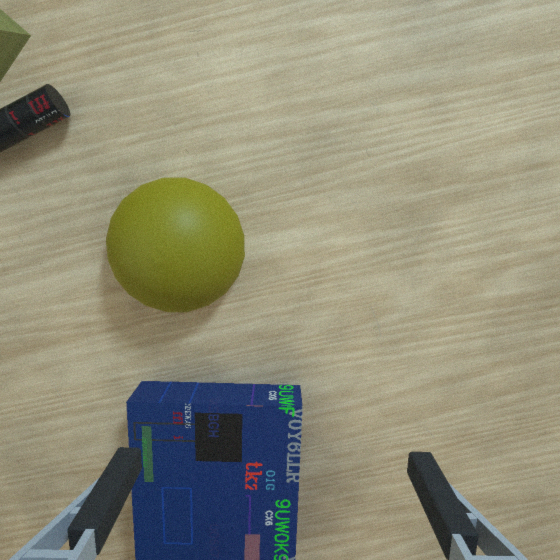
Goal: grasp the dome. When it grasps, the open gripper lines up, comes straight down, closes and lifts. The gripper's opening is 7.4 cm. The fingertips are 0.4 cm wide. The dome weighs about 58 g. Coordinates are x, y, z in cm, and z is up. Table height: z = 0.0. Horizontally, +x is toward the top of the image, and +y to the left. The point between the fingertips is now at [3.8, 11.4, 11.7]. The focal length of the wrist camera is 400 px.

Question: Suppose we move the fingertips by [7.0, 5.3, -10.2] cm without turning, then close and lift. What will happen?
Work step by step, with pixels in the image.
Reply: Open fingertips: [92, 196] and [243, 199]
Their height above the table: 1.5 cm
Way in: clear.
The fingers overlap it by 1.2 cm from their tips.
They meet a corner or a slope.
That's too steep for friction to hold.
Answer: It slips out as the fingers close.

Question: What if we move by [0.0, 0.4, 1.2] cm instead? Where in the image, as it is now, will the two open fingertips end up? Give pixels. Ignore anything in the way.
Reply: [111, 490] and [408, 494]

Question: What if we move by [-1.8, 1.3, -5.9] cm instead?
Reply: [160, 406] and [331, 408]

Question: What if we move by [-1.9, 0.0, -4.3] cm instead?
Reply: [182, 428] and [369, 431]
